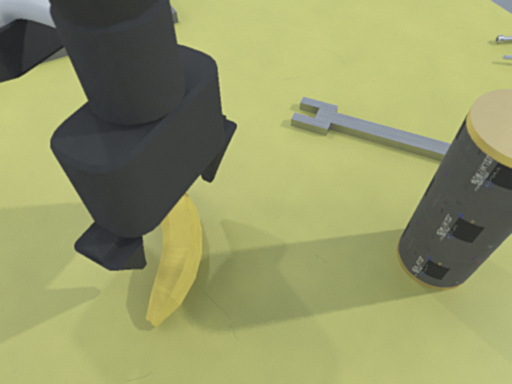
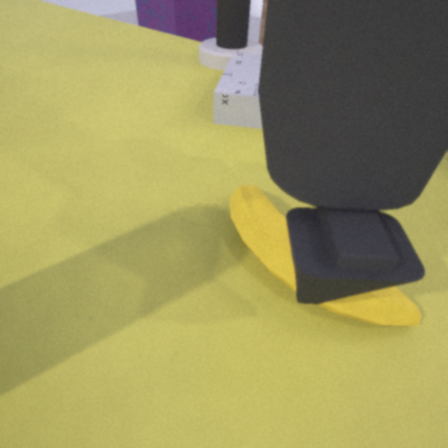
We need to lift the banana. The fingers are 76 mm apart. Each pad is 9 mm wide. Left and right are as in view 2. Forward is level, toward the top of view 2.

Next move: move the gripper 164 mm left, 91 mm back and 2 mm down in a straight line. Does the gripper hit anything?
Yes
